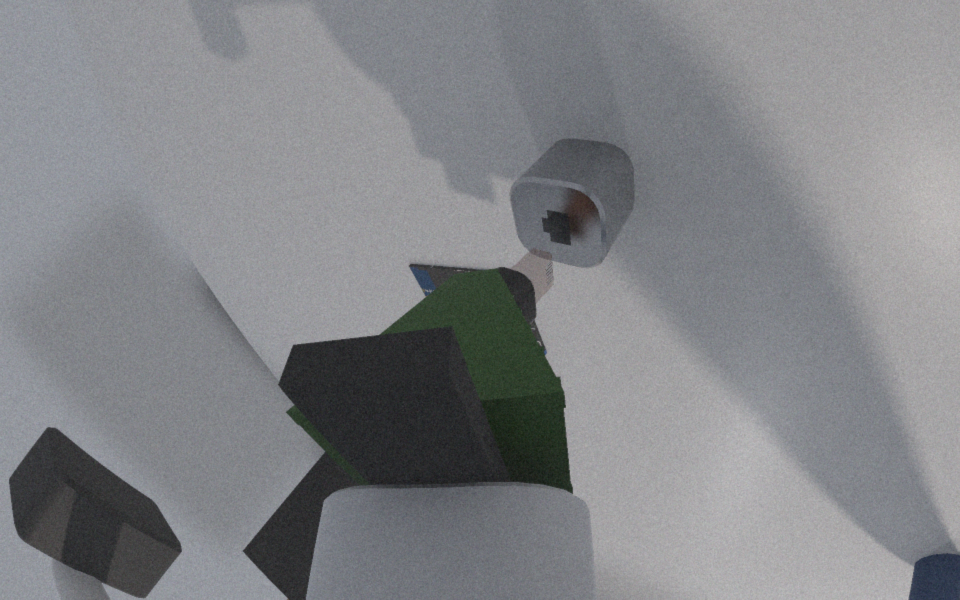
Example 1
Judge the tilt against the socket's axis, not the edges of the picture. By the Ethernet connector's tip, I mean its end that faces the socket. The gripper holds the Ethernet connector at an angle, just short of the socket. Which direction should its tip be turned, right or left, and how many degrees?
Left, 6.3 degrees

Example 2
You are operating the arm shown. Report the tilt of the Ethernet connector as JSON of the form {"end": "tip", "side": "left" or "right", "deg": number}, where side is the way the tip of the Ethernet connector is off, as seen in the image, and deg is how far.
{"end": "tip", "side": "right", "deg": 6.3}

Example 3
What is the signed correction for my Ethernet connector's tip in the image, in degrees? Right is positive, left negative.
-6.3°

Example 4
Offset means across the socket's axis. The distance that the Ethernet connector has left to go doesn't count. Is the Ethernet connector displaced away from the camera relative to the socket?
Yes

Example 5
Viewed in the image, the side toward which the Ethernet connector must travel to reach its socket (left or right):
Left

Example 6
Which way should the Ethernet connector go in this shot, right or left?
It should go left.

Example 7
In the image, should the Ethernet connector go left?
Yes
